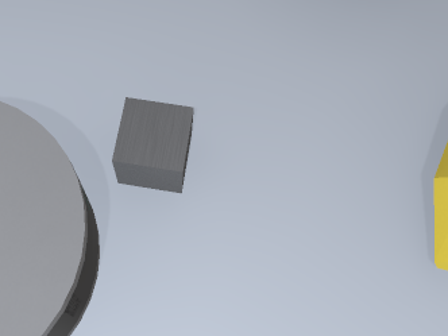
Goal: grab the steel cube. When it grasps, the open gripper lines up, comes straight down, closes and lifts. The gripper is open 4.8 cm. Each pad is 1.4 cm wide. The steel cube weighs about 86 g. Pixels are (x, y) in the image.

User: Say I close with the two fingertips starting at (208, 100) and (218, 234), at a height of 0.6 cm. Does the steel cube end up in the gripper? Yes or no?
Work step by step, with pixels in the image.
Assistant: Way in: clear.
The fingers overlap it by 1.6 cm from their tips.
They meet a corner or a slope.
That's too steep for friction to hold.
Answer: No
